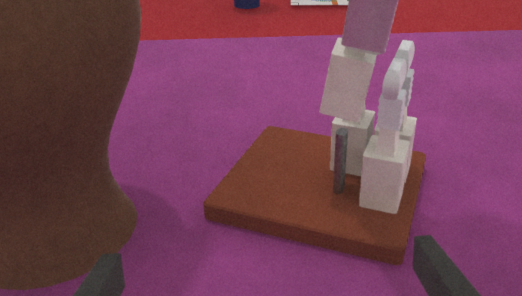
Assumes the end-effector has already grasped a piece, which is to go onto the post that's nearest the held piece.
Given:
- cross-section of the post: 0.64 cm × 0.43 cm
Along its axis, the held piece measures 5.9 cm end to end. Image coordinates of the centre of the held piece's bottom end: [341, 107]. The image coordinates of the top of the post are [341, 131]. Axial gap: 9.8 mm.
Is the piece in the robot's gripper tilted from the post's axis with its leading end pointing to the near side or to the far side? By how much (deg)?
2° to the far side
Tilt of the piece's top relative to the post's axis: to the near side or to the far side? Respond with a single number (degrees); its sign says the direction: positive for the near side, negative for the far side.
2
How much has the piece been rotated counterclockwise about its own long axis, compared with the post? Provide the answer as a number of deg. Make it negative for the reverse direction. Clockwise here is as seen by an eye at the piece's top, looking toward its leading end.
7
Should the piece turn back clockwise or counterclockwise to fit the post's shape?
clockwise
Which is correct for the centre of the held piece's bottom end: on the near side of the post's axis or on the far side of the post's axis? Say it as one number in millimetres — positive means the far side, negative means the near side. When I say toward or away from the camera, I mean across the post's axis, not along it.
1.2
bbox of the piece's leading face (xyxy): [318, 93, 363, 123]
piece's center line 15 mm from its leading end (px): [350, 72]
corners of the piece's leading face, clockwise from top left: [326, 93], [363, 102], [359, 123], [318, 113]
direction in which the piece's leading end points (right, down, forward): [-0.16, 0.83, 0.54]
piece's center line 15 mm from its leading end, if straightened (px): [343, 71]
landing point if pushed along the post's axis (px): [340, 129]
